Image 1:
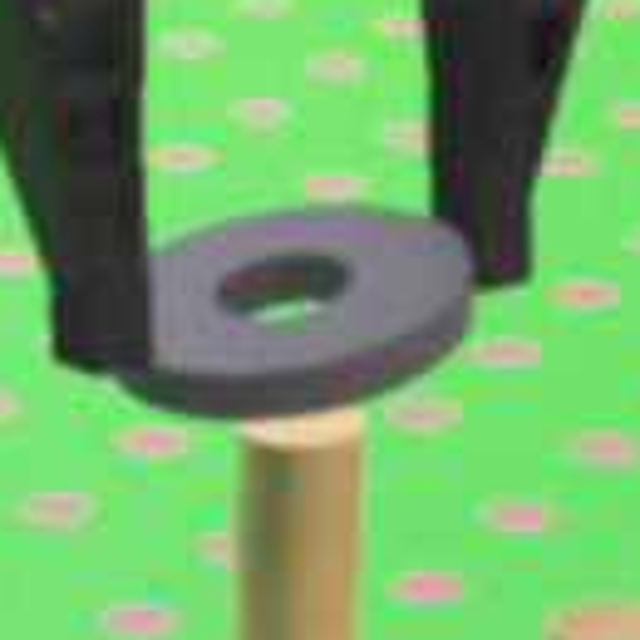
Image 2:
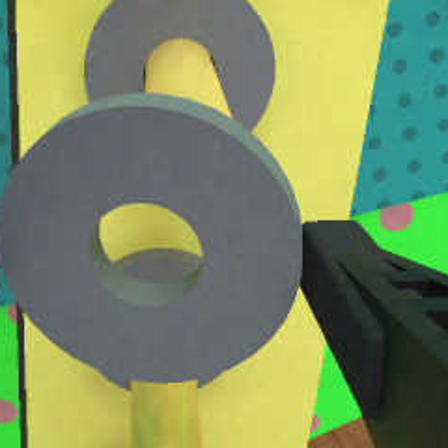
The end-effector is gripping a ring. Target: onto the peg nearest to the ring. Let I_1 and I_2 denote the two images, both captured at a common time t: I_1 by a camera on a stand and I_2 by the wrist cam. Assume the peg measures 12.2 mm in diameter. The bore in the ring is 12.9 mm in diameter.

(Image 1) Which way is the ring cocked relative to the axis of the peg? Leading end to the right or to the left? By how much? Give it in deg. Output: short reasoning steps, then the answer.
Leading end at (290, 335)
10 mm back along its center line: (276, 237)
If it were straight, that would be at (293, 232)
The difference has a component of 17.2 px to the left
At about 11.03 px/mm, that's 17.2 / 11.03 = 1.6 mm
Its tail end leans asin(1.6 / 10) = 9° that way, so its leading end points to the right
So: 9° right

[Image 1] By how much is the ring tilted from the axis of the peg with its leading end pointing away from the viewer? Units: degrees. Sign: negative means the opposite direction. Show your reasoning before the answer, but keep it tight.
Leading end at (290, 335)
10 mm back along its center line: (276, 237)
If it were straight, that would be at (293, 232)
The difference has a component of 3.9 px toward the viewer
At about 3.64 px/mm, that's 3.9 / 3.64 = 1.1 mm
Its tail end leans asin(1.1 / 10) = 6° that way, so its leading end points away from the viewer
So: 6

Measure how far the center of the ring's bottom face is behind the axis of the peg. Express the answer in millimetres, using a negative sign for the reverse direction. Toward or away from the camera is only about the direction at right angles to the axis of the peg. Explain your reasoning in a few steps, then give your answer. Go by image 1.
Image 1: leading end at (290, 335), peg at (300, 422)
Image 2: leading end at (153, 235), peg at (193, 154)
Let g be the gap along the axis, d the offset away from image 1's camera, and s the offset to the right in image 1
s ≈ -1.2 mm
In image 1 it looks 7.9 mm out along the axis: 0.93 g + 0.36 d = 7.9
In image 2 it looks 8.5 mm out along the axis: 0.35 g - 0.67 d + 0.65 s = 8.5
Solving: g = 11.5 mm, d = -7.8 mm
So: -7.8

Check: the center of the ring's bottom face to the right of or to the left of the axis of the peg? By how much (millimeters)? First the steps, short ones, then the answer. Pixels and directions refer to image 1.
Leading end at (290, 335), peg at (300, 422)
Gap along the axis ≈ 11.5 mm
Pushed straight on, it lands at (287, 452)
Its miss has a component of 12.5 px to the left
Scale that way ≈ 10.69 px/mm
Offset = 12.5 / 10.69 = 1.2 mm
So: 1.2 mm left
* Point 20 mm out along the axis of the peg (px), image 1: (306, 219)
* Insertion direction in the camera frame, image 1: [0.03, 0.88, 0.48]
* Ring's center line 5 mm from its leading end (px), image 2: (145, 255)
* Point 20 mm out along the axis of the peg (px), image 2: (205, 220)
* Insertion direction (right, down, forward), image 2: [-0.03, -0.43, 0.90]
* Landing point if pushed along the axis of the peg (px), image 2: (152, 196)
